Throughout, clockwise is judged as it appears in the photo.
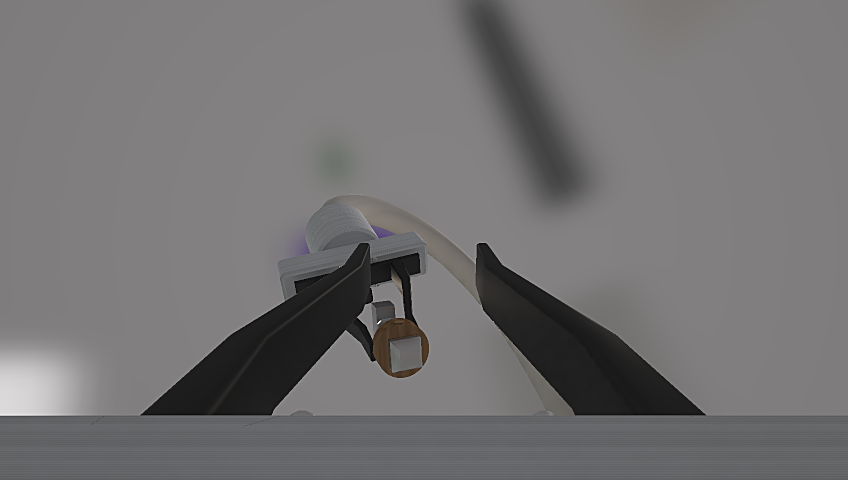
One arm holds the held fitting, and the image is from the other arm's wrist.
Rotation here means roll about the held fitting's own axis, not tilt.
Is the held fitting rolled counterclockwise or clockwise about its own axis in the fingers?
Clockwise

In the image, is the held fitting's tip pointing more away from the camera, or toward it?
Toward
